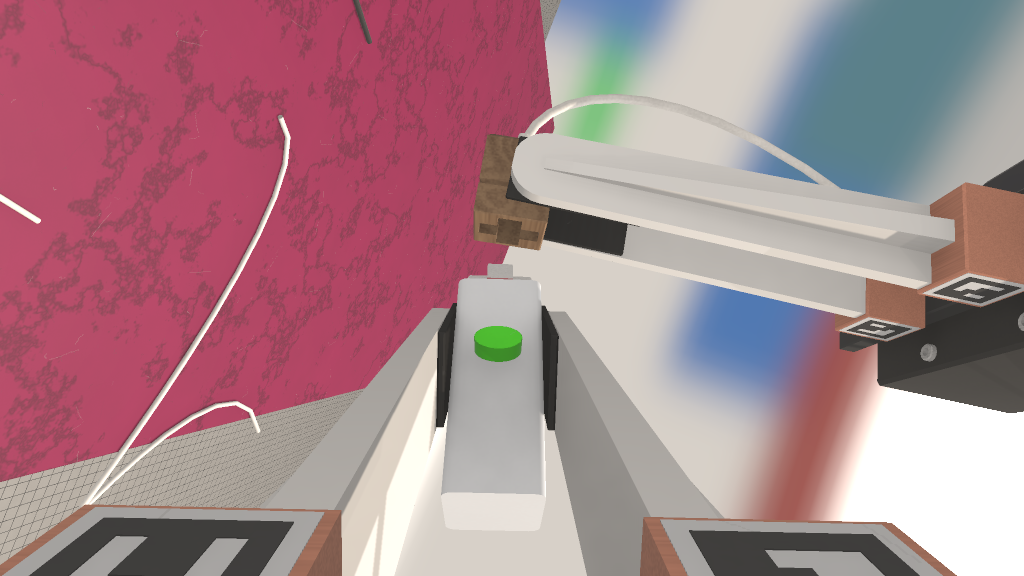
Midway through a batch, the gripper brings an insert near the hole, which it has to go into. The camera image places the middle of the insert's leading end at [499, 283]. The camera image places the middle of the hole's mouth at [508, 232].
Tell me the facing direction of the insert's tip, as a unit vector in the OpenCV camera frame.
[0.01, -0.78, 0.63]

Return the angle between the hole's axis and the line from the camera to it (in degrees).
66

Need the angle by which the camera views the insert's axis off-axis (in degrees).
51

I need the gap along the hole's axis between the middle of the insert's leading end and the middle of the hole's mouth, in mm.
15.7

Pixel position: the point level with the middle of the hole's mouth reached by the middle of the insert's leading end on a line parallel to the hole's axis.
[509, 227]

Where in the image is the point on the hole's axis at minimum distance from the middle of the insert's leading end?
[499, 287]

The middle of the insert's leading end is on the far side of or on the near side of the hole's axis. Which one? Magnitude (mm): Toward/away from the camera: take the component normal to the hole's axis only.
3.2 mm to the near side

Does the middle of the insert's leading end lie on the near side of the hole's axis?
Yes

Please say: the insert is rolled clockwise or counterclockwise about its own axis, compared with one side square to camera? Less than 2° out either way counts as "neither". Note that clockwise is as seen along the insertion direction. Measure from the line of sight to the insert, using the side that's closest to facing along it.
neither

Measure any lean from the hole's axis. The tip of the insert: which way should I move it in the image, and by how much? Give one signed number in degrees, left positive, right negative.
-6°

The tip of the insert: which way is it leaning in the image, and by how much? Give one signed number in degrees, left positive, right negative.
6°

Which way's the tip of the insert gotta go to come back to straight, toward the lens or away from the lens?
Toward

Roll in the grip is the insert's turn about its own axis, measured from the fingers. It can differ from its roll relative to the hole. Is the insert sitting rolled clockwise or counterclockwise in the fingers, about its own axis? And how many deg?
0°
